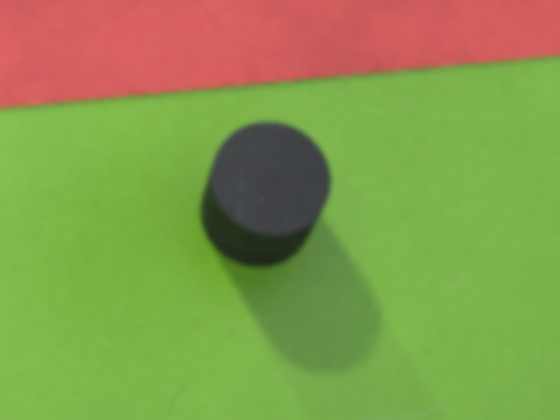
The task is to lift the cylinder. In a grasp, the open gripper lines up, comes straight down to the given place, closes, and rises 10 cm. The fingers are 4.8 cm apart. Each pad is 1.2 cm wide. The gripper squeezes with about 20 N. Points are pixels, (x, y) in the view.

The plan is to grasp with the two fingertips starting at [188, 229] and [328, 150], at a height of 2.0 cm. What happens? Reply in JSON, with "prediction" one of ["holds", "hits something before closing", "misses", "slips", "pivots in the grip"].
{"prediction": "holds"}
